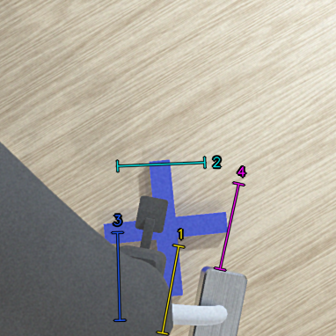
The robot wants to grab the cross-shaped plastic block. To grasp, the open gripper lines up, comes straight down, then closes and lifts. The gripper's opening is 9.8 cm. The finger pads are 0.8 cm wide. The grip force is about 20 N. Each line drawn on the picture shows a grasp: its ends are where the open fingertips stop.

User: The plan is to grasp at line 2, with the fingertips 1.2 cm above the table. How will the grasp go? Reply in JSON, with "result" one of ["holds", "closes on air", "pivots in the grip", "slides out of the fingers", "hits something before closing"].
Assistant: {"result": "holds"}
